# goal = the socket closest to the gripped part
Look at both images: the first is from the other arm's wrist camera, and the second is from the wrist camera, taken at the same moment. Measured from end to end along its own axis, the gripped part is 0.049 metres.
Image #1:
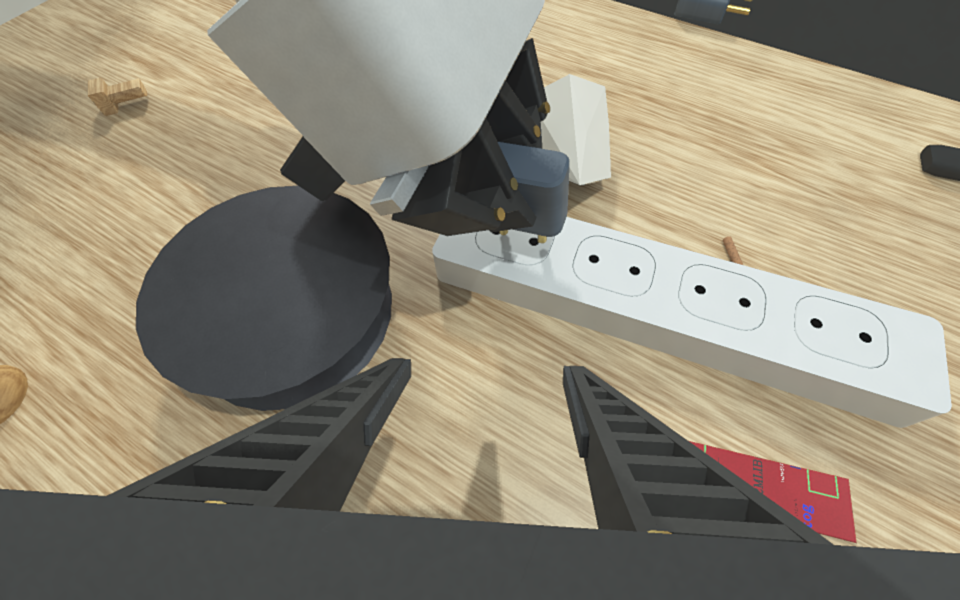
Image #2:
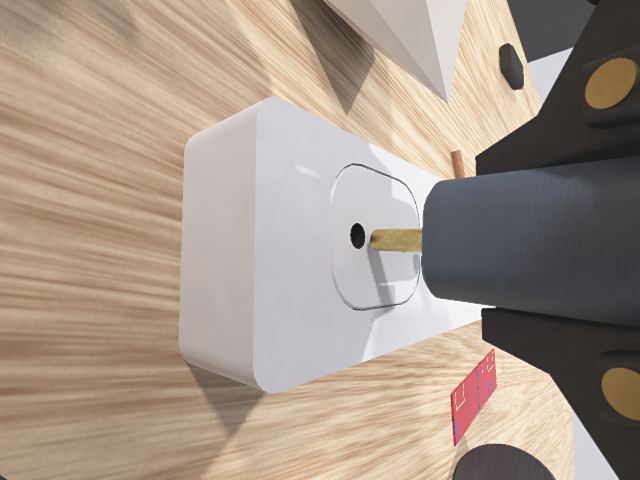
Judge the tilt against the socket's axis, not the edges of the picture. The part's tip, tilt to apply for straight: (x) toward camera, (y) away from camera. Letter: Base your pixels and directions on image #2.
x
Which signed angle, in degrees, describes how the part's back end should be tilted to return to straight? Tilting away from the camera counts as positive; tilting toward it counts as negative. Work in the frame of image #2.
+6°
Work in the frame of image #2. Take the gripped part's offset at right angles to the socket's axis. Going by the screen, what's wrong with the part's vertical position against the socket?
It's low
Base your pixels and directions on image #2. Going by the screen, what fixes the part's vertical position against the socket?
Bring it higher
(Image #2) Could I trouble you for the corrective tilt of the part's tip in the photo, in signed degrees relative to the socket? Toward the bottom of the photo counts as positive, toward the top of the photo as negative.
+3°
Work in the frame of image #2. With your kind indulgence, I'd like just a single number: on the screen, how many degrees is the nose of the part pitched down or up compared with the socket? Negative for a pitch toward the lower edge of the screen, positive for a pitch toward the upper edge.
+3°
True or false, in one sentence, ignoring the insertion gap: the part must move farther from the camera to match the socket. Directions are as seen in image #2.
False, it must not move farther from the camera.
